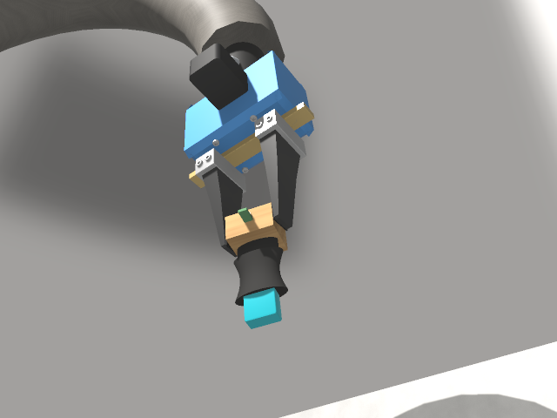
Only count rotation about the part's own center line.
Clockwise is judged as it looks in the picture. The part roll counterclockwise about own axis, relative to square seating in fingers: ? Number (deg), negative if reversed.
-15.6
